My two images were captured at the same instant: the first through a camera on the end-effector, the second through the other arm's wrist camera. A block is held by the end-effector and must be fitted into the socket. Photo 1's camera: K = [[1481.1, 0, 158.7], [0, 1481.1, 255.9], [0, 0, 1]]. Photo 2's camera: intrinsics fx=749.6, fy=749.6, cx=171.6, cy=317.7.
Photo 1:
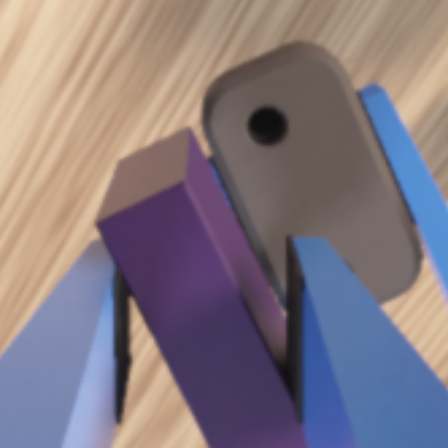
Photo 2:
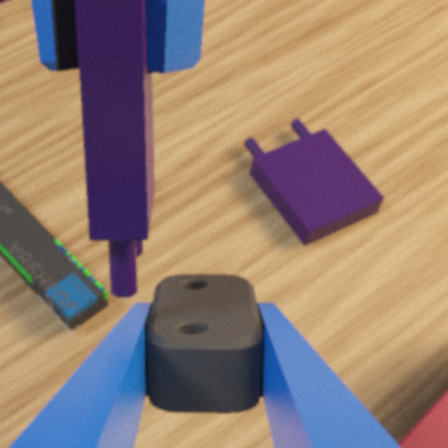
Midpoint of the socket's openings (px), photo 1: (300, 203)
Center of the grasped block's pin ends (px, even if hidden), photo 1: (215, 248)
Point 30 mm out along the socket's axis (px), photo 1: (314, 244)
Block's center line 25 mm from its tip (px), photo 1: (217, 287)
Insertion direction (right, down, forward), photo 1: [0.03, -0.21, 0.98]
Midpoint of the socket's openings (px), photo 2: (192, 304)
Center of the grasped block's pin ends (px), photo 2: (128, 273)
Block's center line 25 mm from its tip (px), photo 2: (123, 158)
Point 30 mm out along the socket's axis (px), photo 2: (192, 169)
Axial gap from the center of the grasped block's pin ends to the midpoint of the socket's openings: 7.2 mm
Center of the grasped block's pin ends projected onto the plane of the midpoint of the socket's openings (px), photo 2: (129, 303)
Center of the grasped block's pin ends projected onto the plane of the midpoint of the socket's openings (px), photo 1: (215, 238)
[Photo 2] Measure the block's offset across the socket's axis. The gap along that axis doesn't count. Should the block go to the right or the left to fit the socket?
It should go to the right.
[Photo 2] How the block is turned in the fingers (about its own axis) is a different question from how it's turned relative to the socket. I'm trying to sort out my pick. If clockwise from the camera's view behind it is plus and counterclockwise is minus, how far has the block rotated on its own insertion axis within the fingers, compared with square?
-25°
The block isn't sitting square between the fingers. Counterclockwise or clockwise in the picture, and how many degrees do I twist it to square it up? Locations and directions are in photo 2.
Clockwise, 25°
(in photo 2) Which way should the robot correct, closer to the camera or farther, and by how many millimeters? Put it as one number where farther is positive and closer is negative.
-1.2 mm
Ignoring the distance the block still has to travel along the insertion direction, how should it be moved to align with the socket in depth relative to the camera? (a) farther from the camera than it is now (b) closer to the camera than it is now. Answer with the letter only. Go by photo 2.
b
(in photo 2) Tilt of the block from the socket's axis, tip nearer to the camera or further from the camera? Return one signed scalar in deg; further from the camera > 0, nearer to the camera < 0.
0
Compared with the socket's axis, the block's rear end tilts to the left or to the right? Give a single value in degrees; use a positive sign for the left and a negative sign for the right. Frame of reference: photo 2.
0
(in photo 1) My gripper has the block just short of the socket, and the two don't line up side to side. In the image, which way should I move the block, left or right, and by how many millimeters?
Right, 13.0 mm
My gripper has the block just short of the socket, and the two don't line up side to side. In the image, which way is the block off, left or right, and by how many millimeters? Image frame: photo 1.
Left, 13.0 mm
